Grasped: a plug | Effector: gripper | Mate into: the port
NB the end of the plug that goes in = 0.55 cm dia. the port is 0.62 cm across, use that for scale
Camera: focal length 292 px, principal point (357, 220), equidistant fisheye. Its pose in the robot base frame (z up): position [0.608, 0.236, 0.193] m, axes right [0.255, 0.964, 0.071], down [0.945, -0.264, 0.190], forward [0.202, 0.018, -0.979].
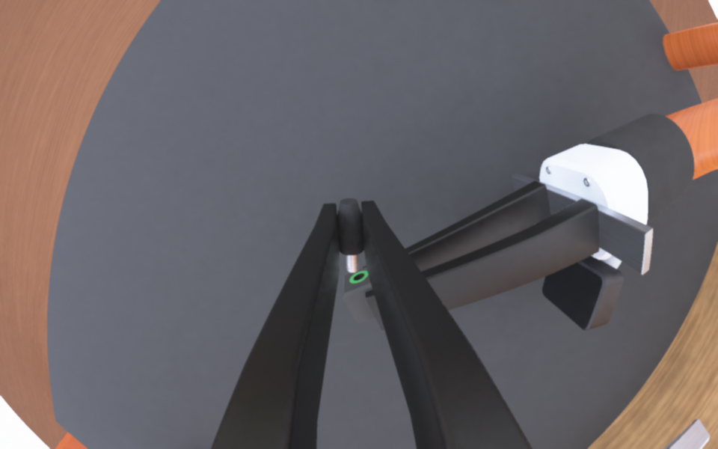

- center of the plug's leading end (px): (353, 270)
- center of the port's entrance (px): (358, 276)
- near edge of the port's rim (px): (360, 279)
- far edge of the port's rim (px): (357, 274)
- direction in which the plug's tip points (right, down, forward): [0.05, 0.91, 0.41]
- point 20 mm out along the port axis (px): (341, 243)
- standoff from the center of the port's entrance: 10 mm
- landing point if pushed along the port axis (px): (361, 287)
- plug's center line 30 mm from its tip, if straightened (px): (323, 212)
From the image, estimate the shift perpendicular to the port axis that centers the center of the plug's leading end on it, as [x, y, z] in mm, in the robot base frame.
[-1.0, -0.3, -10.6]
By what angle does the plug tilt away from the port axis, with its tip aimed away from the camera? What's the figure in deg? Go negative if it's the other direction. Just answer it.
10
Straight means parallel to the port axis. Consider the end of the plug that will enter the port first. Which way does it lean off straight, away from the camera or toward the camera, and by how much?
Away from the camera, 10°
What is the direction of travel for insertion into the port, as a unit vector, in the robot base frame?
[0.98, 0.17, -0.09]
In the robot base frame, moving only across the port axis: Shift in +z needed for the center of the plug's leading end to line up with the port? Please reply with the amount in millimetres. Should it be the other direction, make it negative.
-11
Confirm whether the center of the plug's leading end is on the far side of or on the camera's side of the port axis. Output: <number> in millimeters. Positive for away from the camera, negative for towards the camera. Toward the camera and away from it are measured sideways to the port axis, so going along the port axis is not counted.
-11
